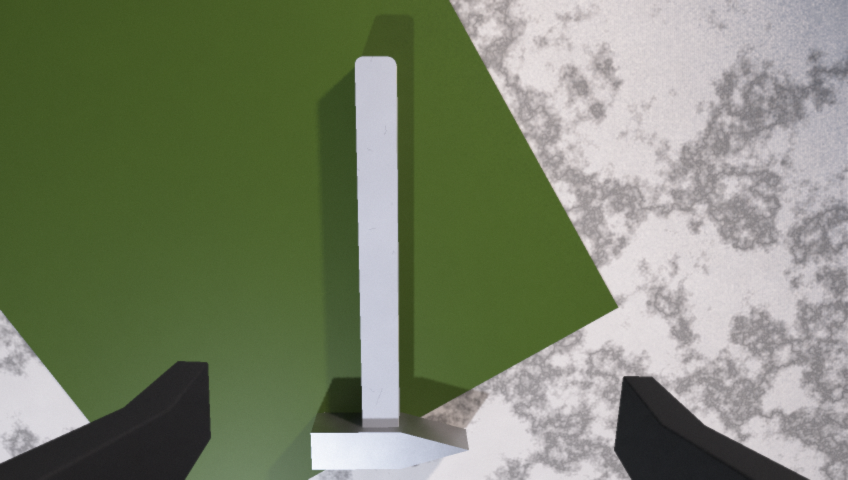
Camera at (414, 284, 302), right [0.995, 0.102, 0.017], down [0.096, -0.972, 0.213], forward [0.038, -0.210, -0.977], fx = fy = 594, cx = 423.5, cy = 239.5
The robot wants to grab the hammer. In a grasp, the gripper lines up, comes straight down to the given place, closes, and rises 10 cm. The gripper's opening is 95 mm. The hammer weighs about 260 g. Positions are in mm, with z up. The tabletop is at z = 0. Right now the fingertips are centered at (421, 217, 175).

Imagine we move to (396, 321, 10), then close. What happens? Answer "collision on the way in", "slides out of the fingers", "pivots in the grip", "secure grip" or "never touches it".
never touches it

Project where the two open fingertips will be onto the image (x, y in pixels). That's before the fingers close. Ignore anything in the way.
(280, 21) and (484, 31)

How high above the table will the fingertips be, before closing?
10 mm

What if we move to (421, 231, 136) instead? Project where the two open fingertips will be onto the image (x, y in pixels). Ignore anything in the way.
(256, 290) and (581, 301)

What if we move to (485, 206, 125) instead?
(462, 374) and (754, 383)
